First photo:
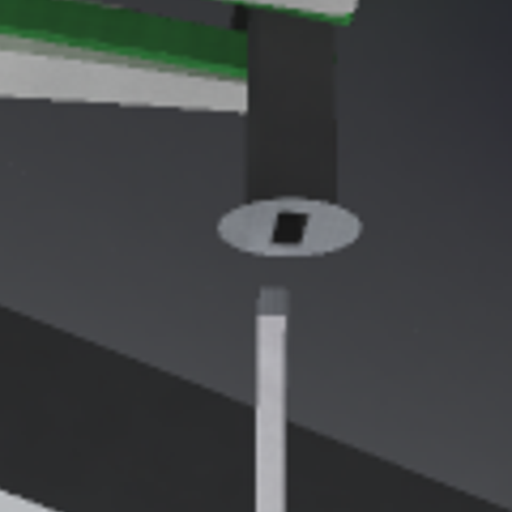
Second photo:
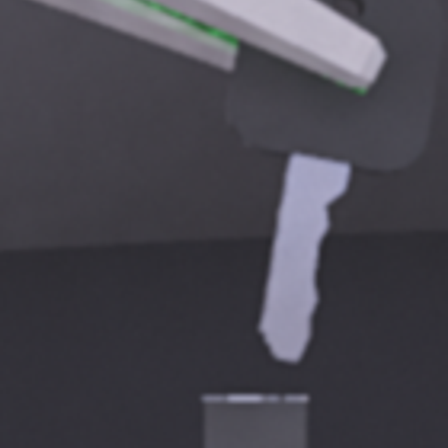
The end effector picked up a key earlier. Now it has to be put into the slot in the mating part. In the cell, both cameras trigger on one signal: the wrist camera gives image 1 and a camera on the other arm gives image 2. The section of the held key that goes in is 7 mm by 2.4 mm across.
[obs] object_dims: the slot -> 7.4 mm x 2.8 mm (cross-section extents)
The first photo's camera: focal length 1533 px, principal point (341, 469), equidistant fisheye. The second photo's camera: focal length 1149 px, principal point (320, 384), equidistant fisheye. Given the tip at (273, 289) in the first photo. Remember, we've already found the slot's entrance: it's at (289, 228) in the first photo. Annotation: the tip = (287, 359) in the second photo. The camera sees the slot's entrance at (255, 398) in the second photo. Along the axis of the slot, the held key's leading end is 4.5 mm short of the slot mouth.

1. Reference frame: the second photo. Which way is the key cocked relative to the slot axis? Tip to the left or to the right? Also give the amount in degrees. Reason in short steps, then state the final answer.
Tip at (287, 359)
30 mm back along its center line: (328, 111)
If it were straight, that would be at (280, 107)
The difference has a component of 47.5 px to the right
At about 8.39 px/mm, that's 47.5 / 8.39 = 5.7 mm
Its tail end leans asin(5.7 / 30) = 11° that way, so its tip points to the left
Answer: 11° left

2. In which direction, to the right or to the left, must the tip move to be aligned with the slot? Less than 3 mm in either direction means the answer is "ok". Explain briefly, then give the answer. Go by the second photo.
Tip at (287, 359), slot at (255, 398)
Gap along the axis ≈ 4.5 mm
Pushed straight in, it lands at (288, 397)
Its miss has a component of 32.5 px to the right
Scale that way ≈ 8.5 px/mm
Offset = 32.5 / 8.5 = 3.8 mm
Answer: Left

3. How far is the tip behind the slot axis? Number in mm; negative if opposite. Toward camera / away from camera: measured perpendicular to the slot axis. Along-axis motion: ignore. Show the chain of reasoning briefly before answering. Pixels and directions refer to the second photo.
The second photo: tip at (287, 359), slot at (255, 398)
The first photo: tip at (273, 289), slot at (289, 228)
Let g be the gap along the axis, d the offset away from the second photo's camera, and s the offset to the right in the second photo
s ≈ 3.8 mm
In the second photo it looks 4.5 mm out along the axis: 1.0 g + 0.03 d = 4.5
In the first photo it looks -1.5 mm across the axis (right is positive): 1.0 d - 0.09 s = -1.5
Solving: g = 4.5 mm, d = -1.2 mm
Answer: -1.2

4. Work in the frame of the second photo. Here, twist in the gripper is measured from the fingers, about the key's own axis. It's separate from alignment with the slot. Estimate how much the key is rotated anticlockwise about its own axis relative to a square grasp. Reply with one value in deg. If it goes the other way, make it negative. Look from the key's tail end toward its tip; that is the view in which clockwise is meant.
1
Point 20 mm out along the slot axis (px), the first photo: (291, 440)
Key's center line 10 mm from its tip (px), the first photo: (272, 397)
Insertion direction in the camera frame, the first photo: [-0.02, -0.97, 0.26]
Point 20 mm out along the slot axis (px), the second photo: (251, 229)
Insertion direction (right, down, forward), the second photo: [0.03, 1.00, 0.02]
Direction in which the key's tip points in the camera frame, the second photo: [-0.16, 0.99, 0.01]
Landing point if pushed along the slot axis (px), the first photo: (273, 244)

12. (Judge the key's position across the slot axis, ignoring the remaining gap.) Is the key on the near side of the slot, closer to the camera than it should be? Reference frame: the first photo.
No

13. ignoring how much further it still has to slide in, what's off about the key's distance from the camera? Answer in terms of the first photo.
it's too far

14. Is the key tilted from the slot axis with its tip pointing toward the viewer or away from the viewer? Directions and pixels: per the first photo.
Toward

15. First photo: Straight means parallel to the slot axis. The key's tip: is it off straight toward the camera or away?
Toward, by 11°.
